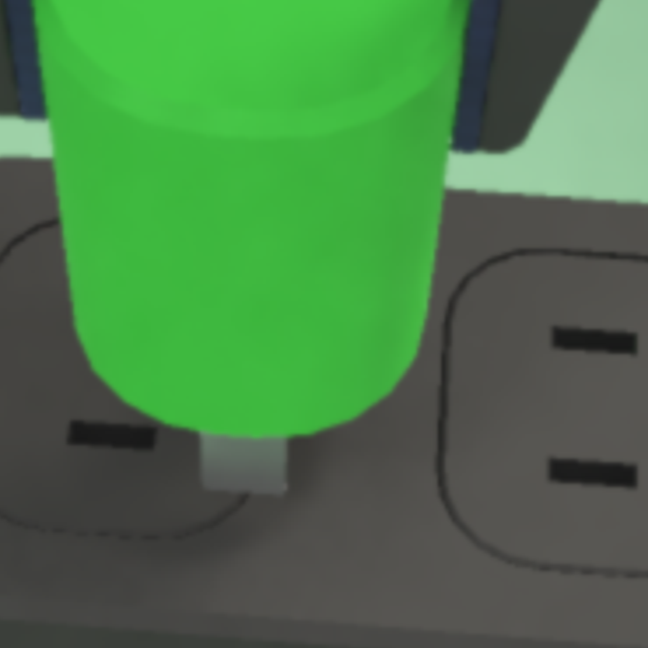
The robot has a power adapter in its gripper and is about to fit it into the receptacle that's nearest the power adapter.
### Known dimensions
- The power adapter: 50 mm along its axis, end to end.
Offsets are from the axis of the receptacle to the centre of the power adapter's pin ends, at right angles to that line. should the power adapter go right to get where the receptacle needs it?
no
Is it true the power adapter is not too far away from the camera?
Yes
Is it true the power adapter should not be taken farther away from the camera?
No
